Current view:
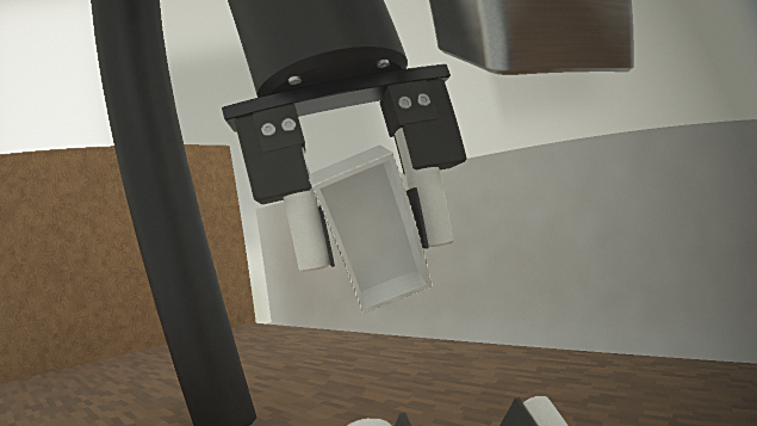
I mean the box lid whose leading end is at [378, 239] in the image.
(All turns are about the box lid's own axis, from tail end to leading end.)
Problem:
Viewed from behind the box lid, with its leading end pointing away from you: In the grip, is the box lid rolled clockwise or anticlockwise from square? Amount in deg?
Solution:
Clockwise, 11°
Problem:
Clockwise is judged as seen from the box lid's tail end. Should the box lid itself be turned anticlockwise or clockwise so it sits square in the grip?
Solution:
Anticlockwise
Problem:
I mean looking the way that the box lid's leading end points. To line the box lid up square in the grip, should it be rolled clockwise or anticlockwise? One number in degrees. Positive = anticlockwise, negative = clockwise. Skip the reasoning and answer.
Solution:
11
